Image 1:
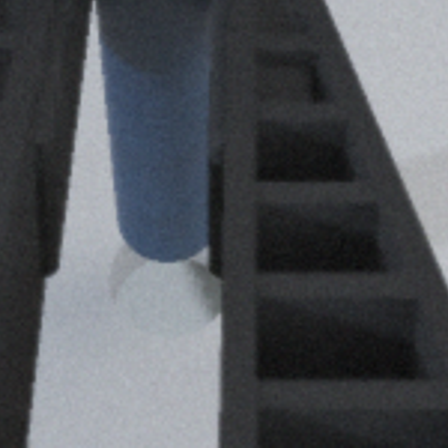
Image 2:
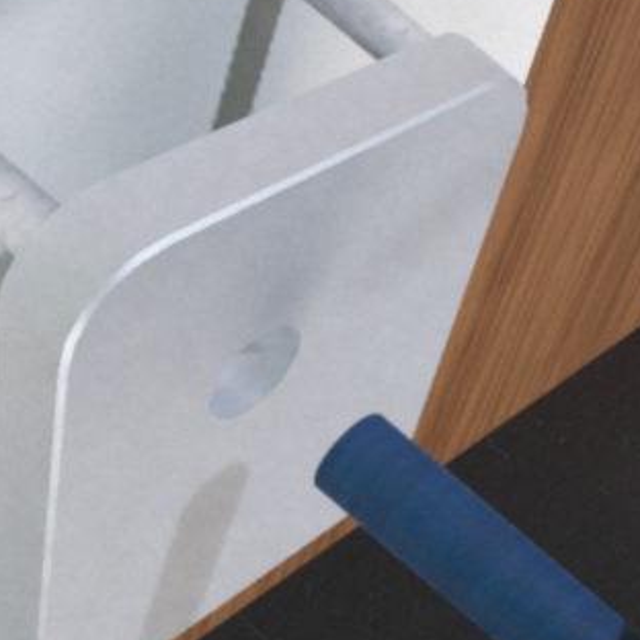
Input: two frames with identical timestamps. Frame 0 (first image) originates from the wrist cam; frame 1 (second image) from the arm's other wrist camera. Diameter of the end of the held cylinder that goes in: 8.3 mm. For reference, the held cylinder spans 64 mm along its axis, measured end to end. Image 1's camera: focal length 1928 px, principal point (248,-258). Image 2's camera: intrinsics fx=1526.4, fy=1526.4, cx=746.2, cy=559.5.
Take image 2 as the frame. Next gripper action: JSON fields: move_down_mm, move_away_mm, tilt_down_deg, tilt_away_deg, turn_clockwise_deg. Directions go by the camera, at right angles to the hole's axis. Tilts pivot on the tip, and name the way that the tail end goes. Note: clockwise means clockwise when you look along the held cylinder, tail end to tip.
{"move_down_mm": 0.2, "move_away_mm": -0.6, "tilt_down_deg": 1, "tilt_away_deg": -1, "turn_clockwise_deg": 0}
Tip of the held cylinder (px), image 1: (168,214)
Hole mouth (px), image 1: (170,278)
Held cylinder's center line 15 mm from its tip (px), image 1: (162,118)
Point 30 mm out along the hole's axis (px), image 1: (159,98)
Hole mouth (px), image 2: (256,373)
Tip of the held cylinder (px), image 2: (348,450)
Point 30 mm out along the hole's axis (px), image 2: (515,599)
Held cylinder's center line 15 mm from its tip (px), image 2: (480,562)
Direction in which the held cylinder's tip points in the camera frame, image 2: [-0.76, -0.64, 0.08]
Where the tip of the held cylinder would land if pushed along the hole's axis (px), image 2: (259,373)
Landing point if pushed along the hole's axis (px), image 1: (172,272)
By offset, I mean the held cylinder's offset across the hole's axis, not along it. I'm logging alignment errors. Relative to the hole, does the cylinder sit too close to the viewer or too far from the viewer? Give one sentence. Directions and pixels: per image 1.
It sits too far from the viewer.
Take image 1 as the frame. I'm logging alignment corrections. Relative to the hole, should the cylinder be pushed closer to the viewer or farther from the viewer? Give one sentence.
It should be pushed closer to the viewer.
